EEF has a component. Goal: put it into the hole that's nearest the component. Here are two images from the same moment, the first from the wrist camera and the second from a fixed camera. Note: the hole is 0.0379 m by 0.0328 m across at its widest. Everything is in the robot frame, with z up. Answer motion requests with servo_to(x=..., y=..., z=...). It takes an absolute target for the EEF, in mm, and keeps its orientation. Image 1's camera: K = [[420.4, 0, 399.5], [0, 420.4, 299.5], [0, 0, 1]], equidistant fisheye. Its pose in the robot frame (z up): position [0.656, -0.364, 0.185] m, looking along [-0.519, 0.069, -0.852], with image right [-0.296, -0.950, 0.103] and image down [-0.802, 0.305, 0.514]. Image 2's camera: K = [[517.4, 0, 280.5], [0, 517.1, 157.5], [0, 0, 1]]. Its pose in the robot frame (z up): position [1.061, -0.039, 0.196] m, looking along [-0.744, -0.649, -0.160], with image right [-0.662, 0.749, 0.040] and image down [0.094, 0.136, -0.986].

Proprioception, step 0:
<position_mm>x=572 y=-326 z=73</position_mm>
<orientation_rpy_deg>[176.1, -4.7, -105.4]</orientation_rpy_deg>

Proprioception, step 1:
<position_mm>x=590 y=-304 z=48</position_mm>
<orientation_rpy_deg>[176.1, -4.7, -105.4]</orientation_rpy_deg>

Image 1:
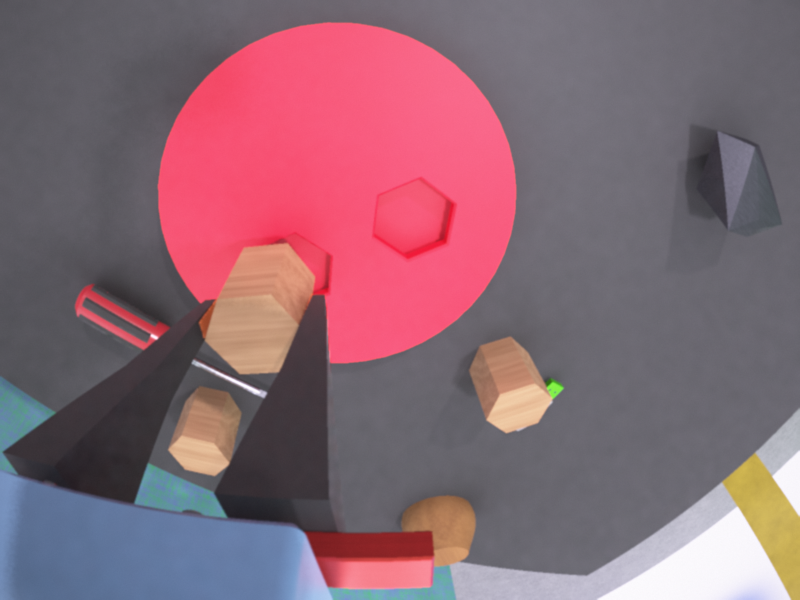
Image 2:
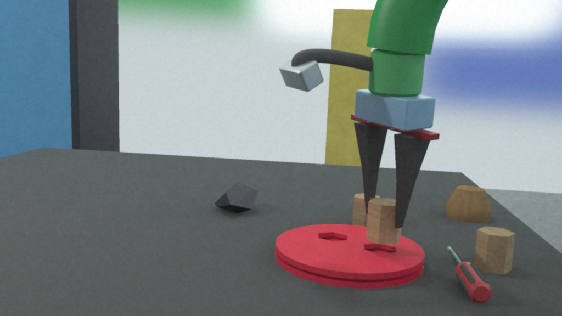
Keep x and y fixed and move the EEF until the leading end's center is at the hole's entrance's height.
servo_to(x=590, y=-304, z=36)
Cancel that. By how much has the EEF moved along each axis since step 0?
x=18 y=22 z=-25
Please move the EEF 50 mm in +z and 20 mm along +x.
servo_to(x=610, y=-304, z=98)
